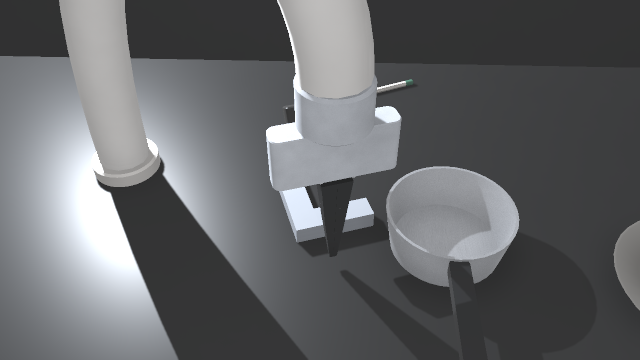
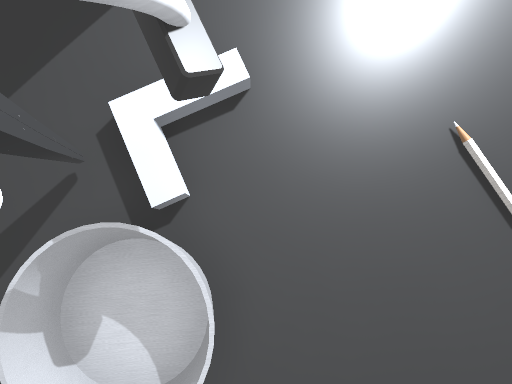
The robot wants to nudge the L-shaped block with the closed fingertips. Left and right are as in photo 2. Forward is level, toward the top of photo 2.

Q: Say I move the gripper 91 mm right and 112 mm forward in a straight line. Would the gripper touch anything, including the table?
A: Yes.
